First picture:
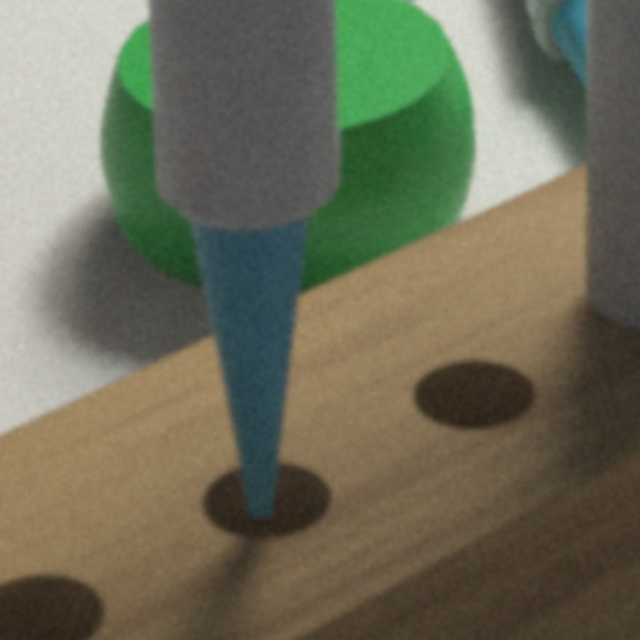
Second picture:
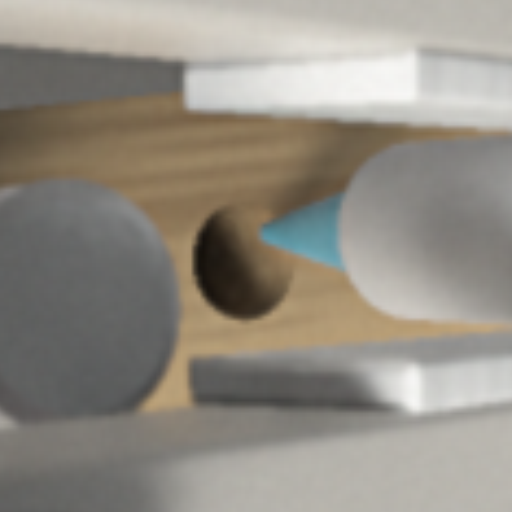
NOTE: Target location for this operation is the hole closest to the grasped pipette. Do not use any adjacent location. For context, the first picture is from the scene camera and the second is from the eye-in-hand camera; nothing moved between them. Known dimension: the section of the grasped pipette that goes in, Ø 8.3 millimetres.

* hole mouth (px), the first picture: x=266, y=499
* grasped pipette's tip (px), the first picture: x=260, y=510
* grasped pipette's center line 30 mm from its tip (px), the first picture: x=246, y=121
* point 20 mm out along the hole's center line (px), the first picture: x=252, y=259
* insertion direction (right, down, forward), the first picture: [0.02, 0.87, 0.49]
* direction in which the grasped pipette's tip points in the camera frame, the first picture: [0.01, 0.90, 0.43]
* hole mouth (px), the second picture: x=243, y=261
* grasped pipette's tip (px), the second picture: x=268, y=232
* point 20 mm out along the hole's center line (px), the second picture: x=363, y=249
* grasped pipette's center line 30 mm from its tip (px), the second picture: x=444, y=230
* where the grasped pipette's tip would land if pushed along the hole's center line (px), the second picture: x=262, y=233
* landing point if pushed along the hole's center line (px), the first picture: x=261, y=523
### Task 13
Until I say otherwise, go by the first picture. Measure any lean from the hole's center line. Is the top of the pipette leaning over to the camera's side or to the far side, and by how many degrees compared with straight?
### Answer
To the far side, 4 degrees.
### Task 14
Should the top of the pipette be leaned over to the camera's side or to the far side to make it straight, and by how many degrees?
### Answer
To the camera's side, 4 degrees.
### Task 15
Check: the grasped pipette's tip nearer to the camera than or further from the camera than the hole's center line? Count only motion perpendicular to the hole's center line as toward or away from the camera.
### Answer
nearer
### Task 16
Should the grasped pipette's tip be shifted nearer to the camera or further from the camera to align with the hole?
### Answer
further
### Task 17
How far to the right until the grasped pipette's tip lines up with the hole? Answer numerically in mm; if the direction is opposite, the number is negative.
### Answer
0.5
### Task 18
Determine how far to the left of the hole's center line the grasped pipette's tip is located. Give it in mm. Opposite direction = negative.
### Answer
0.5
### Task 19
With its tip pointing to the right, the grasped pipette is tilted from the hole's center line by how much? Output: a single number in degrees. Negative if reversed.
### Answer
-1
